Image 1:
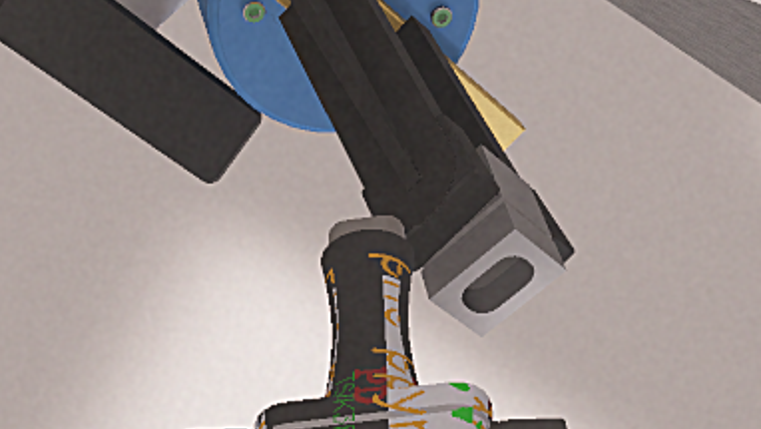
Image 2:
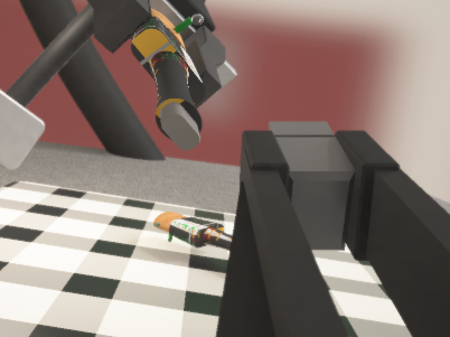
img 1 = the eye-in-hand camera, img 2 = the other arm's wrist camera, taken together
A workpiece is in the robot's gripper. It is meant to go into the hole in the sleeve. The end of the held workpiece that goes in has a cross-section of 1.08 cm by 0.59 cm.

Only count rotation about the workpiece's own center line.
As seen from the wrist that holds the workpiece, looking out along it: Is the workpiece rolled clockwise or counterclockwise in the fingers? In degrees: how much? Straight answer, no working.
counterclockwise, 7 degrees
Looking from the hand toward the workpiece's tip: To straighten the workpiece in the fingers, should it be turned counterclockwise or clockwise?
clockwise
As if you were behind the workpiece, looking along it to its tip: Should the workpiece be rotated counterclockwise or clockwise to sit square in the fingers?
clockwise
